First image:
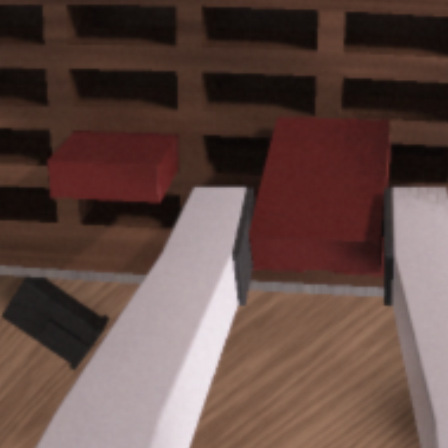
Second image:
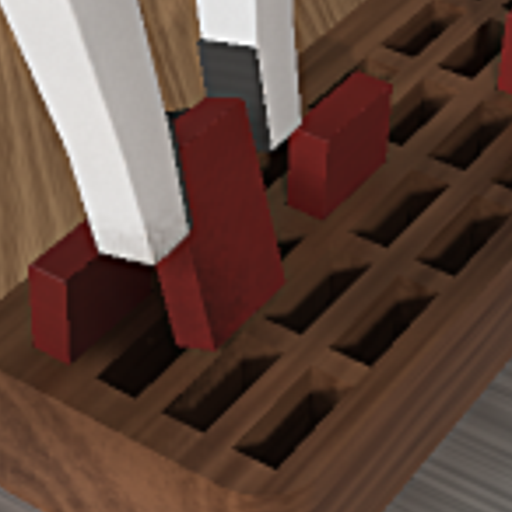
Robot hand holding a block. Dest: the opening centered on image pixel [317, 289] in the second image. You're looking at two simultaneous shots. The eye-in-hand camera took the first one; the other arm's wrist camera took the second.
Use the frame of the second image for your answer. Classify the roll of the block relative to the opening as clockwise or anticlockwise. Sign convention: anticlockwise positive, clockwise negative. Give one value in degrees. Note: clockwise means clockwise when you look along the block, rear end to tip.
3
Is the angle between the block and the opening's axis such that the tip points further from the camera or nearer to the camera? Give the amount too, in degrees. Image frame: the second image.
12° nearer
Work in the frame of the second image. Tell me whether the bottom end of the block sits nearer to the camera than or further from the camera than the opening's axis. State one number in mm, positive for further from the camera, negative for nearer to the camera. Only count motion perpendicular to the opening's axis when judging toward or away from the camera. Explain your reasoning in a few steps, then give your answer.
The second image: tip at [232, 314], opening at [317, 289]
The first image: tip at [334, 133], opening at [258, 93]
Let g be the gap along the axis, d the offset away from the second image's camera, and s the offset to the right in the second image
s ≈ -13.7 mm
In the second image it looks -5.0 mm out along the axis: 0.76 g + 0.65 d + 0.02 s = -5.0
In the first image it looks 16.5 mm across the axis (right is positive): -0.59 d - 0.81 s = 16.5
Solving: g = 1.6 mm, d = -9.2 mm
=> -9.2
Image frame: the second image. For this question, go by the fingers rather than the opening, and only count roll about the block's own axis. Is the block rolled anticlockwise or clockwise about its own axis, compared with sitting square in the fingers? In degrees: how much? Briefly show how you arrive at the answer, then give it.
Across its tip, its midline runs from [213, 311] to [251, 317]
Square in the fingers, that would run from [213, 311] to [251, 317]
So it's rolled about 0°
=> 0°
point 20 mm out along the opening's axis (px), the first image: [244, 126]
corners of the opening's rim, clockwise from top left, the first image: [201, 71], [316, 76], [315, 116], [202, 111]
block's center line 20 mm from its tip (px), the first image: [323, 200]
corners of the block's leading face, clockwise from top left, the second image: [177, 346], [248, 279], [286, 283], [215, 352]
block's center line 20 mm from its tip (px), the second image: [206, 206]
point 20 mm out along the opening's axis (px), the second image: [323, 194]
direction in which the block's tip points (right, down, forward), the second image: [0.22, 0.89, 0.40]
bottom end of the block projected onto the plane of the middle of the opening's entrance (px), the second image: [232, 322]
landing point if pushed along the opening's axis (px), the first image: [334, 130]
